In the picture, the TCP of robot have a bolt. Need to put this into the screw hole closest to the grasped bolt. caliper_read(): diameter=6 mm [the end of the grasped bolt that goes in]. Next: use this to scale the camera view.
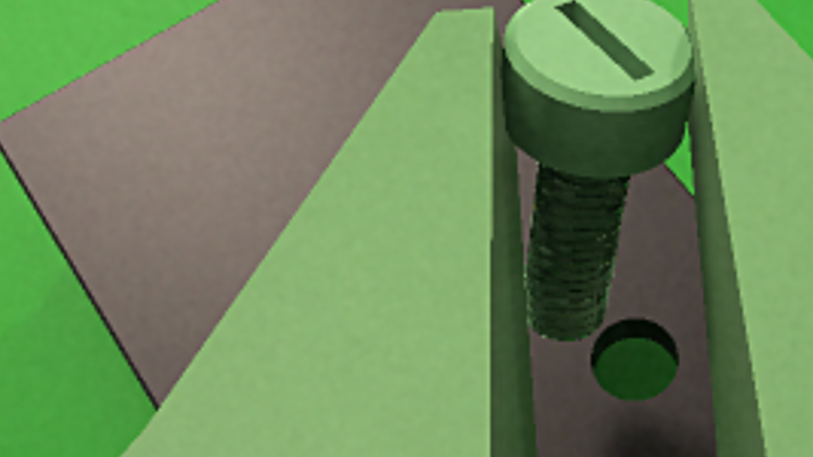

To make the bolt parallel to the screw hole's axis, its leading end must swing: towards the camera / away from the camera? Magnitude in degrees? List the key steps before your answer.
Leading end at [563, 310]
20 mm back along its center line: [596, 88]
If it were straight, that would be at [539, 173]
The difference has a component of 89.1 px away from the camera
At about 14.88 px/mm, that's 89.1 / 14.88 = 6.0 mm
Its tail end leans asin(6.0 / 20) = 17° that way, so its leading end points towards the camera
=> away, 17°
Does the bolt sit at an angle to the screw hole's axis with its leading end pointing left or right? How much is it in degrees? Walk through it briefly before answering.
Leading end at [563, 310]
20 mm back along its center line: [596, 88]
If it were straight, that would be at [539, 173]
The difference has a component of 65.1 px right
At about 17.31 px/mm, that's 65.1 / 17.31 = 3.8 mm
Its tail end leans asin(3.8 / 20) = 11° that way, so its leading end points left
=> left, 11°
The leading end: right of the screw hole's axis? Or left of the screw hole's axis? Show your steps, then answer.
Leading end at [563, 310], screw hole at [634, 359]
Gap along the axis ≈ 10.7 mm
Pushed straight in, it lands at [572, 364]
Its miss has a component of 62.7 px left
Scale that way ≈ 13.05 px/mm
Offset = 62.7 / 13.05 = 4.8 mm
=> left
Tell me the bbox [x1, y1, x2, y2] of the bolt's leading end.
[521, 280, 604, 342]
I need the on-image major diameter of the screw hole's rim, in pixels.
88 px
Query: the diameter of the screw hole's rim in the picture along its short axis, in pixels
82 px
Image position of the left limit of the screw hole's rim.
[590, 364]
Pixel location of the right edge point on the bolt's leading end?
[604, 311]
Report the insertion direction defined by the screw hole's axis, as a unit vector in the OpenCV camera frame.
[0.00, 0.48, 0.88]
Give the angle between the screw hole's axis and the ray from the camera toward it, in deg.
21°
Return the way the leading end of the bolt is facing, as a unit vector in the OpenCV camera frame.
[-0.15, 0.73, 0.67]
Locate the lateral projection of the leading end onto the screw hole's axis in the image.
[631, 304]
